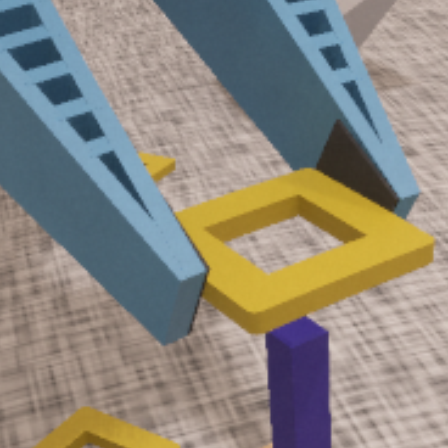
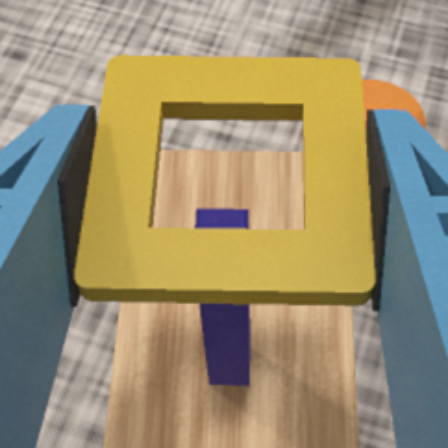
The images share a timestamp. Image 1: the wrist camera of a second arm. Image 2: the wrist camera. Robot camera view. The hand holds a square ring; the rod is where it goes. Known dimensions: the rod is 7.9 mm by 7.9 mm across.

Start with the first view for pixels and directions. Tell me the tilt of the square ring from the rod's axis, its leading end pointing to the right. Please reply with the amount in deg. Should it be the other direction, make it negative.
0

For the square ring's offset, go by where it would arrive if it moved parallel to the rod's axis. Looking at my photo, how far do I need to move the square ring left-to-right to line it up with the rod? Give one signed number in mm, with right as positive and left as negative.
+1.7 mm

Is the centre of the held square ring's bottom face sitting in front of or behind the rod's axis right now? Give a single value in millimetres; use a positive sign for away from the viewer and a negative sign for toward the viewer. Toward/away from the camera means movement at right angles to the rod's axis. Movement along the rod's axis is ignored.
-0.6

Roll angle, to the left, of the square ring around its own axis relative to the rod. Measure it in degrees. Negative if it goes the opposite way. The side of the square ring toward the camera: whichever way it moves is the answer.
0

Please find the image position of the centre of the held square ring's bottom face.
(284, 253)

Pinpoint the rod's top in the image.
(296, 327)

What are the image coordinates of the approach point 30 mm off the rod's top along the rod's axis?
(293, 166)

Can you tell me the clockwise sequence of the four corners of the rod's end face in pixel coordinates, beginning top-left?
(269, 325), (301, 312), (324, 328), (292, 342)

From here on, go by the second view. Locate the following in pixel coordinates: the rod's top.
(221, 230)

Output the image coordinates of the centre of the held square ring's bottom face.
(230, 179)

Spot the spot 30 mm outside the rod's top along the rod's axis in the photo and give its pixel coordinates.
(213, 108)

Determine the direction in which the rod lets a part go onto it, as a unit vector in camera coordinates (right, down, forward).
[0.00, 0.59, 0.81]

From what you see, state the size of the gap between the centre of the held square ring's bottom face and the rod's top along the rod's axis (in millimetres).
14.8

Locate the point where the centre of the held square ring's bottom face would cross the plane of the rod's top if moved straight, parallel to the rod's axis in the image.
(232, 233)

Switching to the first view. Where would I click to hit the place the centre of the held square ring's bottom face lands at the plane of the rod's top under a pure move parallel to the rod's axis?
(287, 329)
